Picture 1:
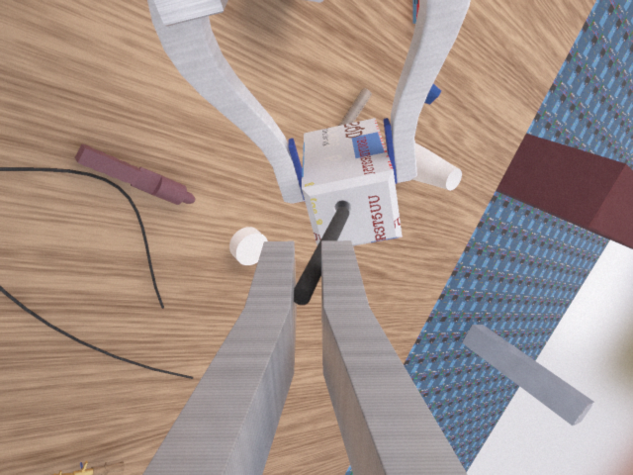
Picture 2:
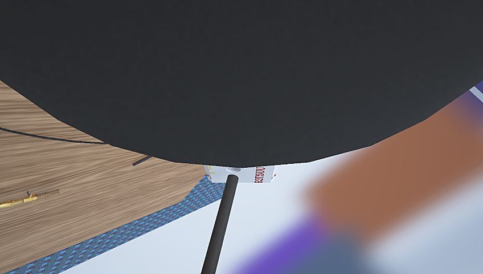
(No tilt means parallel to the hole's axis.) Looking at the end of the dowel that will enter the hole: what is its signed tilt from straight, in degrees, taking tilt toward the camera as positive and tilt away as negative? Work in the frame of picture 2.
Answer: -11.9°
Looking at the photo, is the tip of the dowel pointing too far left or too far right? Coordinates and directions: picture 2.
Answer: It's pointing too far right.
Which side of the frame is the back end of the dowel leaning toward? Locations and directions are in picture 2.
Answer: Left
